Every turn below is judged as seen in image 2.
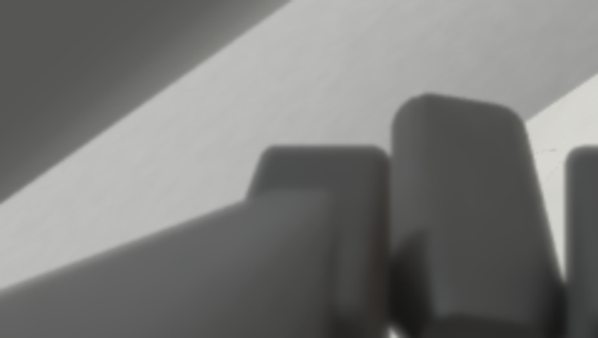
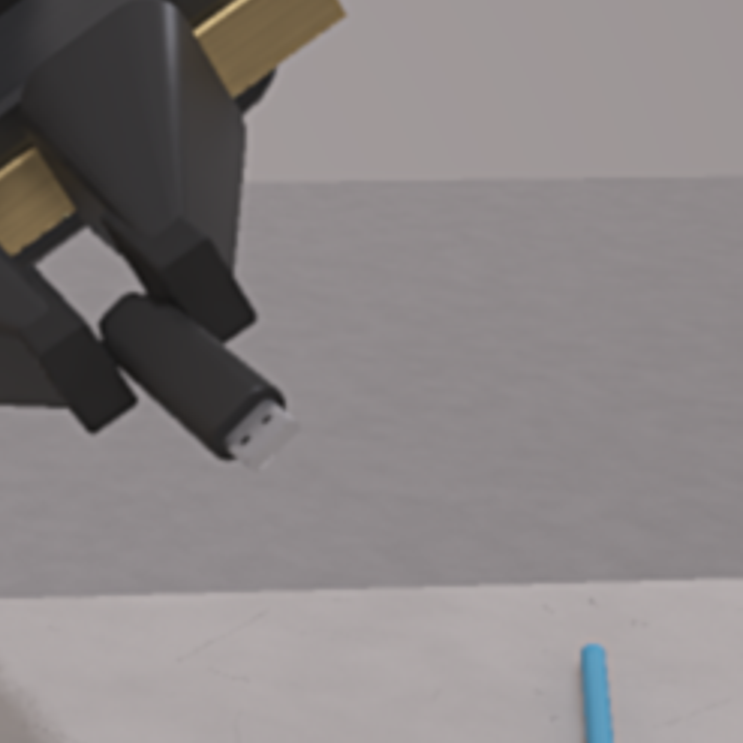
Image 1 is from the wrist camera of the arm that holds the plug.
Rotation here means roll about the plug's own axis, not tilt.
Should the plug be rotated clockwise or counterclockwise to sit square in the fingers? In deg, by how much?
10° clockwise
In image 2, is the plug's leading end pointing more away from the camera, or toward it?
toward
